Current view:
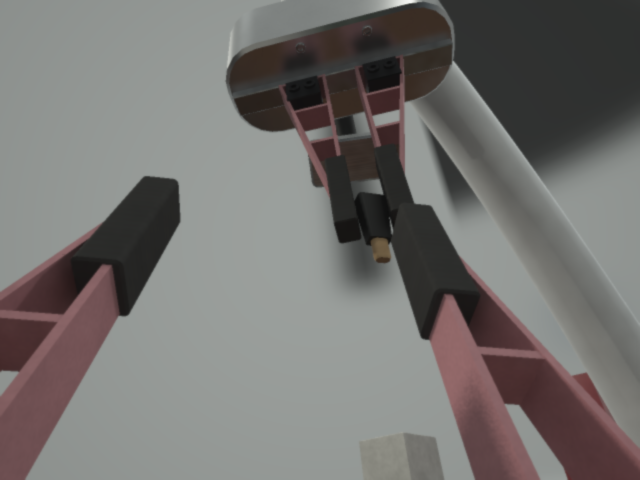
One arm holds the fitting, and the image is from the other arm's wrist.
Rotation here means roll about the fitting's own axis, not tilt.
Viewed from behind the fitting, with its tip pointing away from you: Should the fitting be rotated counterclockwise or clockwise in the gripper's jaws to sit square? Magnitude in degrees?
Clockwise, 27 deg
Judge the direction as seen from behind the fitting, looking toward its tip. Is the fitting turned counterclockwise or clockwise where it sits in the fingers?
Counterclockwise
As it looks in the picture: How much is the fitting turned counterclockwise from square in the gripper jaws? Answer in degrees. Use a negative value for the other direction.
-27
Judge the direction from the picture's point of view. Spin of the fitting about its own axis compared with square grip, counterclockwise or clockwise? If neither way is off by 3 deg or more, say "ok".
Clockwise
